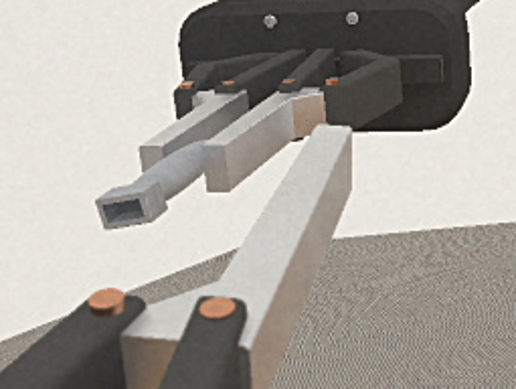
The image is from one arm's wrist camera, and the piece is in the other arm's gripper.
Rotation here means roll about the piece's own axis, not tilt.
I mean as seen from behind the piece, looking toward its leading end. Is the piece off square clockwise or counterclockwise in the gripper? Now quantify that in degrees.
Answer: 9° clockwise
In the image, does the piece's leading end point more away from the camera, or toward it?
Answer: toward
